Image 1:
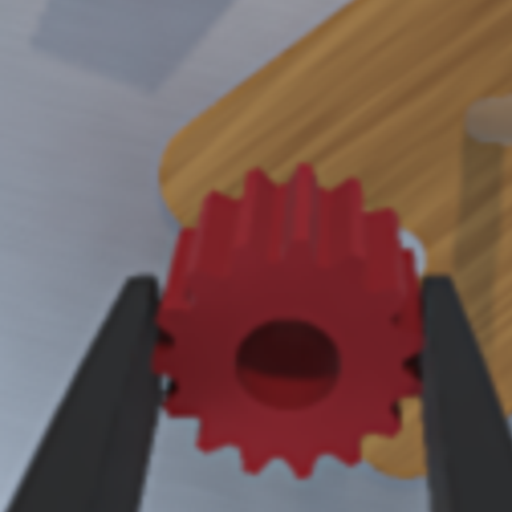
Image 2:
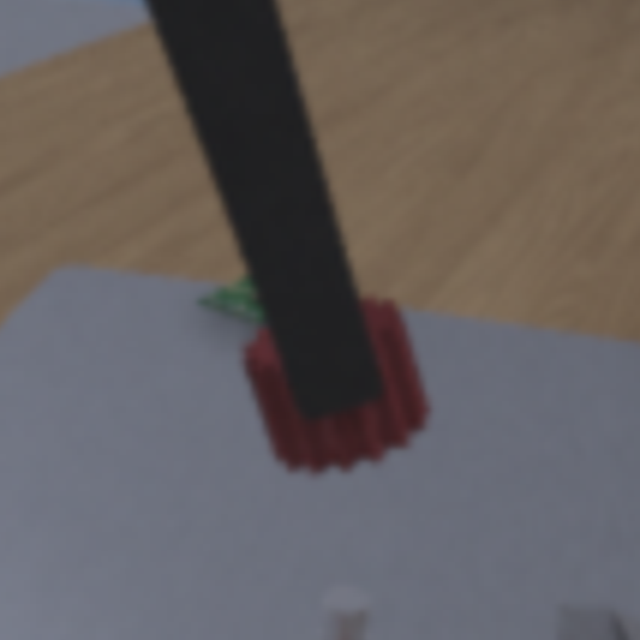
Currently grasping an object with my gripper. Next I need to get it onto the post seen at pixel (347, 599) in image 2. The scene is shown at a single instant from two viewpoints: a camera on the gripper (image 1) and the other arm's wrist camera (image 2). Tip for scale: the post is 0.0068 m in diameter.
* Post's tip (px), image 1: x=395, y=259
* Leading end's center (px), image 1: x=293, y=277
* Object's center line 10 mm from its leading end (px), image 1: x=290, y=328
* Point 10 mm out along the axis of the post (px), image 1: x=406, y=268
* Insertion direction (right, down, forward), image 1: [-0.08, -0.17, 0.98]
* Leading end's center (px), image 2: x=352, y=433
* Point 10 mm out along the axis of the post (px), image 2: x=354, y=541
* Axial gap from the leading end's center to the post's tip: 20.7 mm
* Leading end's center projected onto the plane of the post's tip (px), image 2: x=340, y=553
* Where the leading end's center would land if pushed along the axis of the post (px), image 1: x=285, y=257

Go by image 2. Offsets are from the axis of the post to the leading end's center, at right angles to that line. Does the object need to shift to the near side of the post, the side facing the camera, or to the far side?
near

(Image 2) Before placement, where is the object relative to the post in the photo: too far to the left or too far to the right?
It's too far to the left.

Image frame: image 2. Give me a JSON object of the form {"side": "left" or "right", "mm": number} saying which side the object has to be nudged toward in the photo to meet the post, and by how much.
{"side": "right", "mm": 1.8}

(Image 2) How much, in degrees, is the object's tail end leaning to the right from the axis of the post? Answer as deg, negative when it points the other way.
-21

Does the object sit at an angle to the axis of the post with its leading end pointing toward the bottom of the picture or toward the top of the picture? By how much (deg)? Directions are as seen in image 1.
20° up
